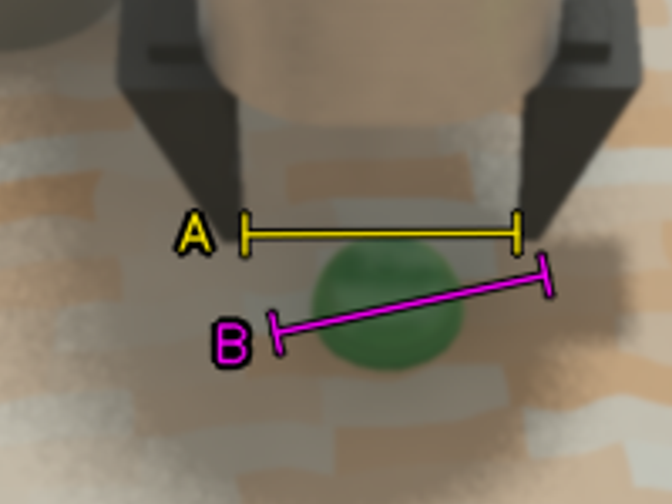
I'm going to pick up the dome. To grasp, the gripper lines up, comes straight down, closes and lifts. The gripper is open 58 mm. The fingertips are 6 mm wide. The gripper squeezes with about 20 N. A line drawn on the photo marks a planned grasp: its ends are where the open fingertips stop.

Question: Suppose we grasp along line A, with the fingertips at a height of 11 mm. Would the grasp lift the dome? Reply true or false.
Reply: false
